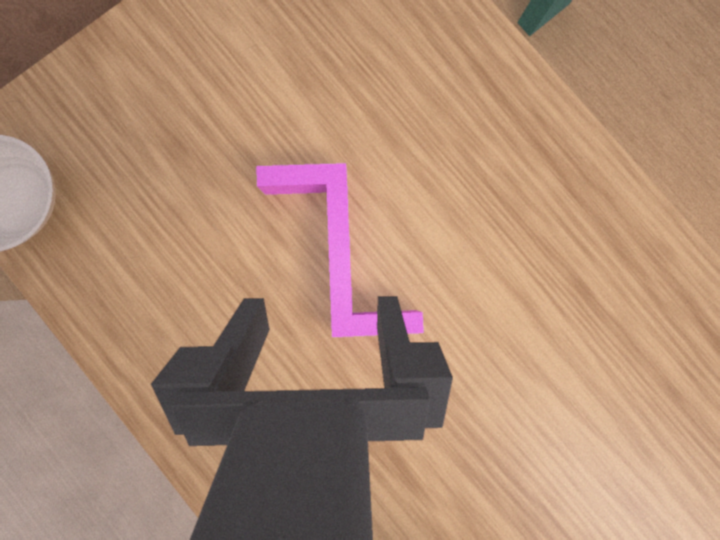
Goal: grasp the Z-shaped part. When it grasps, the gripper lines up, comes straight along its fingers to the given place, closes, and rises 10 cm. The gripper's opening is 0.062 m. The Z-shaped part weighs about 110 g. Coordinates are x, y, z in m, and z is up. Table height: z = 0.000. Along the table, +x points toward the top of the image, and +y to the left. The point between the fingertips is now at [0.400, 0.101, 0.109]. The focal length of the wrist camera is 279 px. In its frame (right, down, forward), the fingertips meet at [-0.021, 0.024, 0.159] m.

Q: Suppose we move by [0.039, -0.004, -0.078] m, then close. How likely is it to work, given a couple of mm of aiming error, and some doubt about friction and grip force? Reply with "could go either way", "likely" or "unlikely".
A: unlikely
